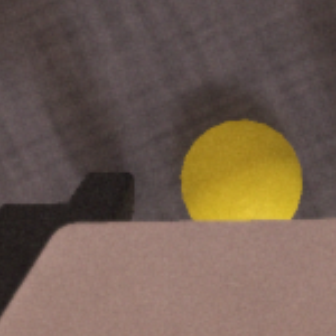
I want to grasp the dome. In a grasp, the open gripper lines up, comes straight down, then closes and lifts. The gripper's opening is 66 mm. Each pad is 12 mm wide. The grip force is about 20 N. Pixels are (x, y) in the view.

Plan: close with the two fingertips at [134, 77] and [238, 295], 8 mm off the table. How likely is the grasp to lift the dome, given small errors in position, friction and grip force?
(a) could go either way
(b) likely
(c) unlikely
c
